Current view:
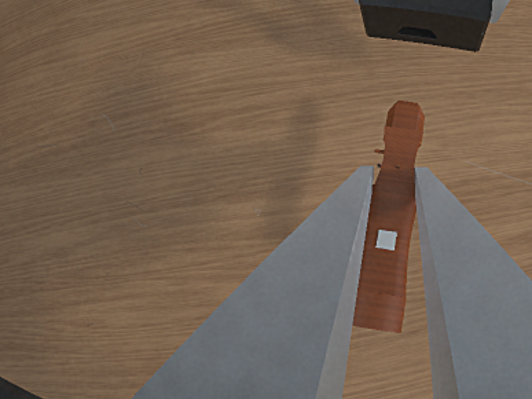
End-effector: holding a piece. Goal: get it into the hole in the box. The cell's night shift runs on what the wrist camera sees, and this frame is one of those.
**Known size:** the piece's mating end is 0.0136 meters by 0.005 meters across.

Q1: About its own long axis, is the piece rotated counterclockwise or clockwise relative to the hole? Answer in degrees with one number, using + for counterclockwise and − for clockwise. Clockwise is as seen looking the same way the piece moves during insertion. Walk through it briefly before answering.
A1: Across its tip, its midline runs from (394, 102) to (421, 106)
Matched to the hole, that would run from (394, 102) to (421, 105)
So it's rolled about 2° clockwise
Answer: -2
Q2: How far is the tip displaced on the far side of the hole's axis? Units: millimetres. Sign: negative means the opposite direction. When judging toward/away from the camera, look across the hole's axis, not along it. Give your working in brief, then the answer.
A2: Tip at (407, 104), hole at (417, 32)
Gap along the axis ≈ 29.7 mm
Pushed straight in, it lands at (419, 34)
Its miss has a component of 1.7 px away from the camera
Scale that way ≈ 1.25 px/mm
Offset = 1.7 / 1.25 = 1.4 mm
Answer: 1.4
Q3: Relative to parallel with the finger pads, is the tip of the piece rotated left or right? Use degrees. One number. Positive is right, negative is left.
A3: 7
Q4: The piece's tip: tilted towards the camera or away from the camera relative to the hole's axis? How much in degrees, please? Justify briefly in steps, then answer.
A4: If it were straight, the piece would be seen about 71° from end-on
It's seen about 59° from end-on
Its tail end leans 71 - 59 = 12° towards the camera, so its tip points away from the camera
Answer: 12° away
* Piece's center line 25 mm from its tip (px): (398, 166)
